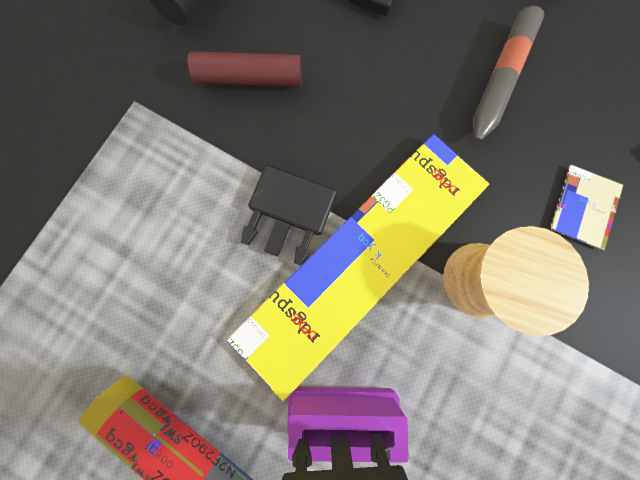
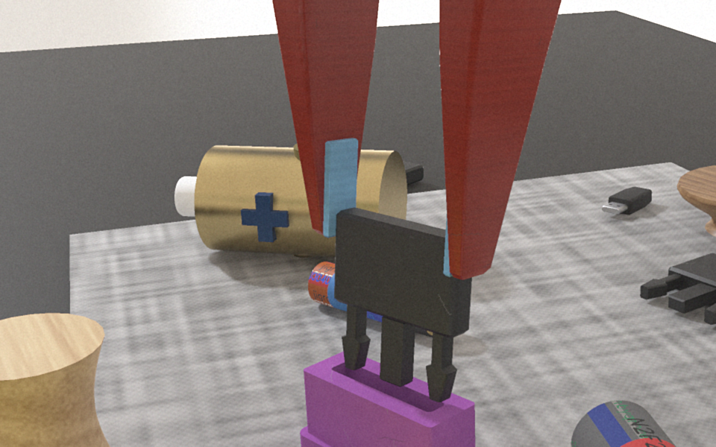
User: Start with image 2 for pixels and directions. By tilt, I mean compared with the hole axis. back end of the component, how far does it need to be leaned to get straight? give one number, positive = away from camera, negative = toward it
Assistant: -4°
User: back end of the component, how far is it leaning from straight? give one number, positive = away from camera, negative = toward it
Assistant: +4°
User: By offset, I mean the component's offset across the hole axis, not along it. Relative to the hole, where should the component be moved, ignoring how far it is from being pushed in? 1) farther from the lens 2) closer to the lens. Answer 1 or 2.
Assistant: 1
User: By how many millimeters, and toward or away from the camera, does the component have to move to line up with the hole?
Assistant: 2.2 mm away from the camera.
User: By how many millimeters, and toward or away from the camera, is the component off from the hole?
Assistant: 2.2 mm toward the camera.
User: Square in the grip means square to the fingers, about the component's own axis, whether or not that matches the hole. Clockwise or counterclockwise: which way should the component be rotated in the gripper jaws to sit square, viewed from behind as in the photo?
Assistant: Clockwise
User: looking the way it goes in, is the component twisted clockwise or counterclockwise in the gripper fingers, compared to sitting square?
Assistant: counterclockwise
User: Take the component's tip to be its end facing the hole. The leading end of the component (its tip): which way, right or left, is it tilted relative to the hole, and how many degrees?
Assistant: Left, 4°
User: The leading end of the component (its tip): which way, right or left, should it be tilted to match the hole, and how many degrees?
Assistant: Right, 4°
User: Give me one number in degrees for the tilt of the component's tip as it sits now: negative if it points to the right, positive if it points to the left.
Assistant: +4°
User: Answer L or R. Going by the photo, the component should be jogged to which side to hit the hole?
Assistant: L
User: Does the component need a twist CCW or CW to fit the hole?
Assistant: It needs a 5° twist CW.
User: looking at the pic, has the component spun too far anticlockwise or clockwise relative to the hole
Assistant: anticlockwise
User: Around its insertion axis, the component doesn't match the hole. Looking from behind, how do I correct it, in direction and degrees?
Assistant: Clockwise by 5°
